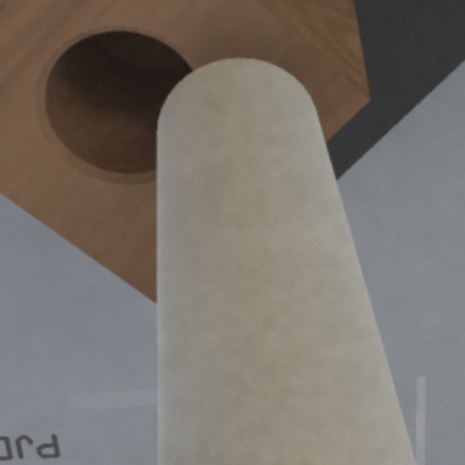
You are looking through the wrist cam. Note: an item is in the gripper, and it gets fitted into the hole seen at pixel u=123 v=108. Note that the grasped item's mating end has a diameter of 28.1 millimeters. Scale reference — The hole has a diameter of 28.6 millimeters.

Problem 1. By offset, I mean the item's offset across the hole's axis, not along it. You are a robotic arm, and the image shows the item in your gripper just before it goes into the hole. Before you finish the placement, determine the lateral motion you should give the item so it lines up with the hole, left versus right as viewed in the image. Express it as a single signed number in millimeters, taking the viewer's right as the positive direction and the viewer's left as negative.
-20.6 mm
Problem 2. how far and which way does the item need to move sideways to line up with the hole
20.6 mm left
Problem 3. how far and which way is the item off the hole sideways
20.6 mm right
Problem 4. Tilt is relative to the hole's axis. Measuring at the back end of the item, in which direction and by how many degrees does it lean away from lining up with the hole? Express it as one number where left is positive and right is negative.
-5°
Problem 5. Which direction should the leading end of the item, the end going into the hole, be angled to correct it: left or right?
right
